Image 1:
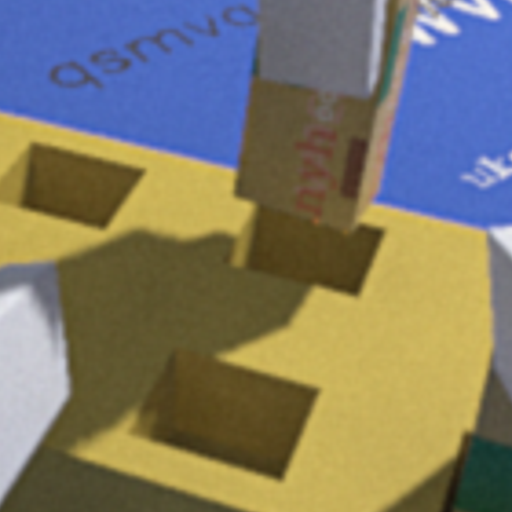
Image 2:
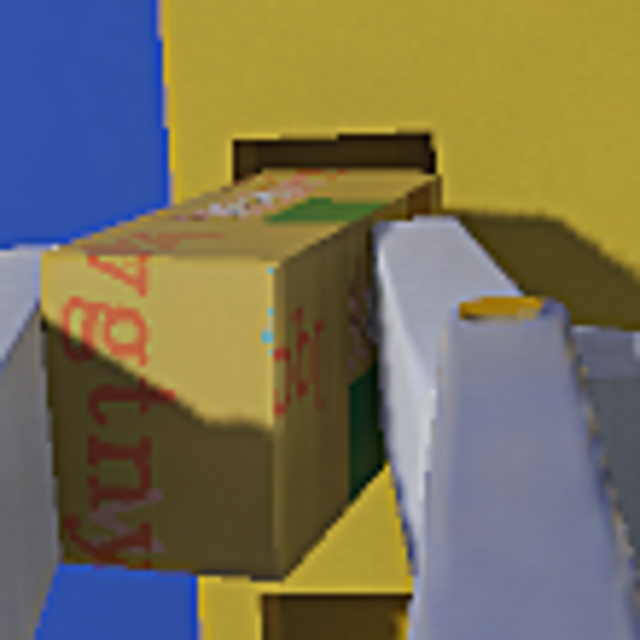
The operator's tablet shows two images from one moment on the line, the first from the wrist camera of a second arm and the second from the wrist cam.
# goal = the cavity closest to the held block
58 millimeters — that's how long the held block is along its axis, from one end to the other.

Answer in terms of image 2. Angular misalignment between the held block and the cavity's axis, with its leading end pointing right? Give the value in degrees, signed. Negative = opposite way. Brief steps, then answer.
Leading end at [355, 283]
50 mm back along its center line: [196, 391]
If it were straight, that would be at [321, 415]
The difference has a component of 126.5 px left
At about 14.34 px/mm, that's 126.5 / 14.34 = 8.8 mm
Its back end leans asin(8.8 / 50) = 10° that way, so its leading end points right
Answer: 10
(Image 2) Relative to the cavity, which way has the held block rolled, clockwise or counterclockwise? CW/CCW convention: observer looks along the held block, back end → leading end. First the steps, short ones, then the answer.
Across its leading end, its midline runs from [355, 176] to [356, 389]
Matched to the cavity, that would run from [350, 176] to [361, 390]
So it's rolled about 3° clockwise
Answer: clockwise
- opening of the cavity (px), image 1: [306, 245]
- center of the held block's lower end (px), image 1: [306, 195]
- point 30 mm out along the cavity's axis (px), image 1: [320, 106]
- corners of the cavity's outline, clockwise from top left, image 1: [258, 197], [387, 229], [358, 298], [222, 262]
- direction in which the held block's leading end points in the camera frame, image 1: [-0.12, 0.86, 0.49]
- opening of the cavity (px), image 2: [338, 257]
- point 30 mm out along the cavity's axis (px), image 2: [318, 316]
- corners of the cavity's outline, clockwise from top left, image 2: [231, 140], [434, 130], [445, 375], [246, 380]
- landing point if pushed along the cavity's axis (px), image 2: [362, 260]
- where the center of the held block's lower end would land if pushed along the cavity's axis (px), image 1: [300, 252]
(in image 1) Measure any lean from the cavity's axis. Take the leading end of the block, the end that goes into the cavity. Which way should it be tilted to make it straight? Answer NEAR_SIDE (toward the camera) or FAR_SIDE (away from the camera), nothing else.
FAR_SIDE
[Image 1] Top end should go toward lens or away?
toward
